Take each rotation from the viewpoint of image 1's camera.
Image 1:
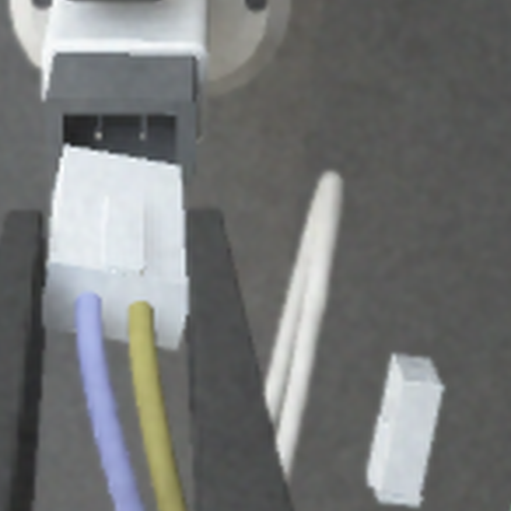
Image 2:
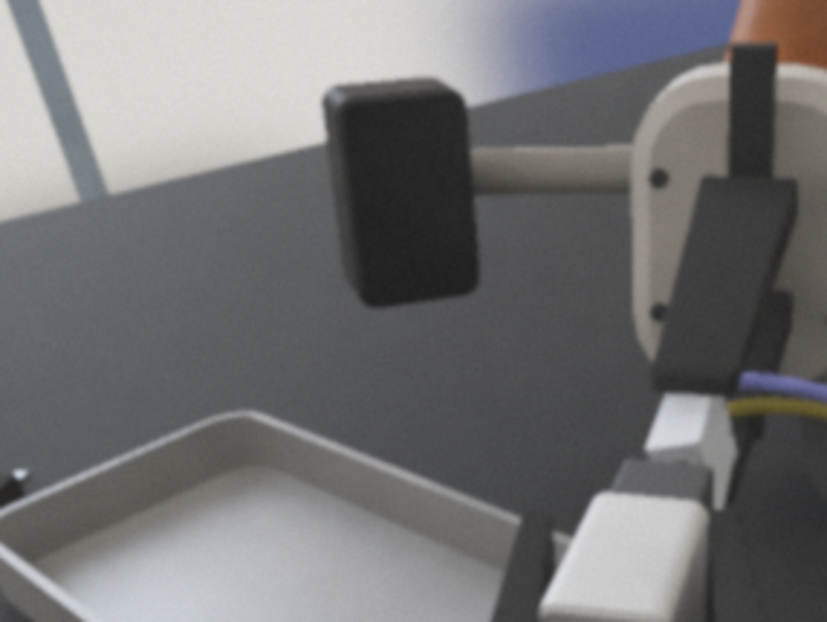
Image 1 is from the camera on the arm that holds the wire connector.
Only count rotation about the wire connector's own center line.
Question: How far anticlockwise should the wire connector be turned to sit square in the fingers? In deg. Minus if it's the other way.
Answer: 13
